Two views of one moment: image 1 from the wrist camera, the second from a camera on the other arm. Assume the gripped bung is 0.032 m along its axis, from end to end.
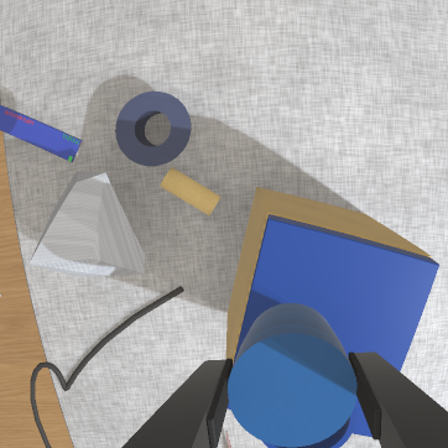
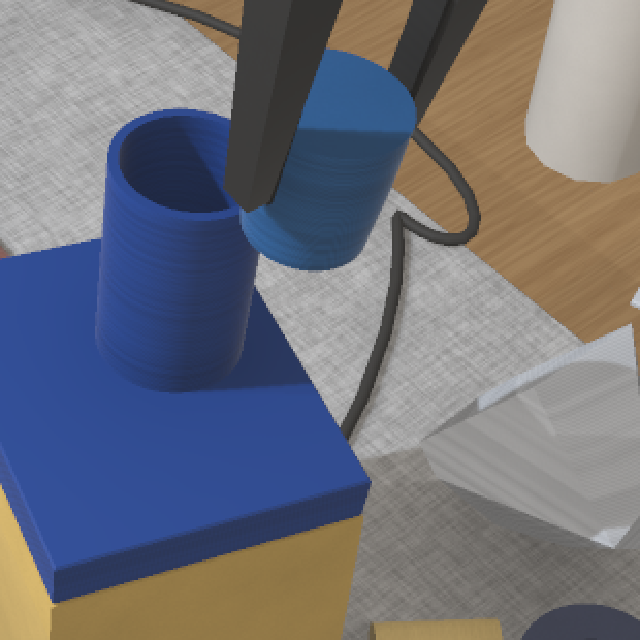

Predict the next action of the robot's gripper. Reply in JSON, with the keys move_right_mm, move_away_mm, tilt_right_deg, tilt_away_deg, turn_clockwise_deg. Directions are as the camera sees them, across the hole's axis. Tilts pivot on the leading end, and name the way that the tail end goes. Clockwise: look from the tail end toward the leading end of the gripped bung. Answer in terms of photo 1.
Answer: {"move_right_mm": 2.8, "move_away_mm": 31.4, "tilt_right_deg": 1, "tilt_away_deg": 1, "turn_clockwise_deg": 0}

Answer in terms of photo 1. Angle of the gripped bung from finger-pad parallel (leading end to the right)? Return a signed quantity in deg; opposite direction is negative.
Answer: 1

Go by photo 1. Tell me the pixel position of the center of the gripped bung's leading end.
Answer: (290, 344)

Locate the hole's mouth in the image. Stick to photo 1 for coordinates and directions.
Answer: (305, 419)

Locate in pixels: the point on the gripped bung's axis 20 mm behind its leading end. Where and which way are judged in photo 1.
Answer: (291, 373)

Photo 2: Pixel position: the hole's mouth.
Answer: (191, 162)

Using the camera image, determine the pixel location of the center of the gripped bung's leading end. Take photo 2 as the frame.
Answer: (303, 224)

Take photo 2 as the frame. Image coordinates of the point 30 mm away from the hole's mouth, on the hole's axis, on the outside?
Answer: (205, 46)

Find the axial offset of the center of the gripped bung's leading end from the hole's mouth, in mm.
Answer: 4.3

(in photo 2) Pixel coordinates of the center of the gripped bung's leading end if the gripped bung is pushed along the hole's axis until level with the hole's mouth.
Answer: (300, 240)

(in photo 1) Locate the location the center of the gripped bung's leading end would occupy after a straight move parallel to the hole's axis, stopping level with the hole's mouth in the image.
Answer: (290, 338)
